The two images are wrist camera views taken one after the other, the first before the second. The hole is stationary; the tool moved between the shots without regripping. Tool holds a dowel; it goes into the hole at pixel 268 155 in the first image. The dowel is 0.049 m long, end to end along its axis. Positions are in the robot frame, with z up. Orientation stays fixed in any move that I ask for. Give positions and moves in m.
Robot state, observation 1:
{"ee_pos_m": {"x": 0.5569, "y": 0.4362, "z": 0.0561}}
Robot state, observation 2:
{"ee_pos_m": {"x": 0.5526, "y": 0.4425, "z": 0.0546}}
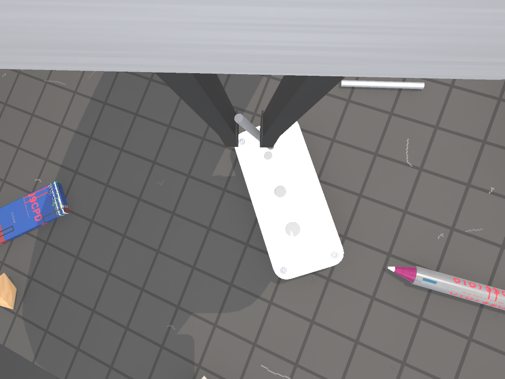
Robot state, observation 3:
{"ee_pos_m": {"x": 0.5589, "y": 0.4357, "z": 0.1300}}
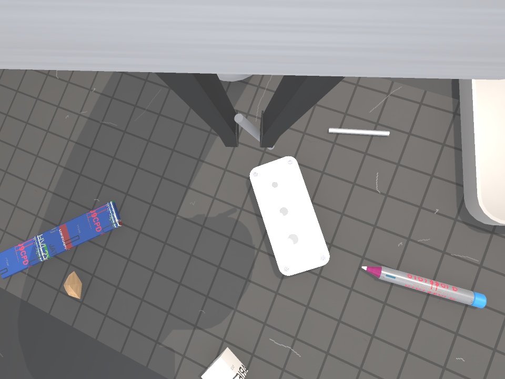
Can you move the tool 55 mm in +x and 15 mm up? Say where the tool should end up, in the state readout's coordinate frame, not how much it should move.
{"x": 0.6139, "y": 0.4357, "z": 0.1450}
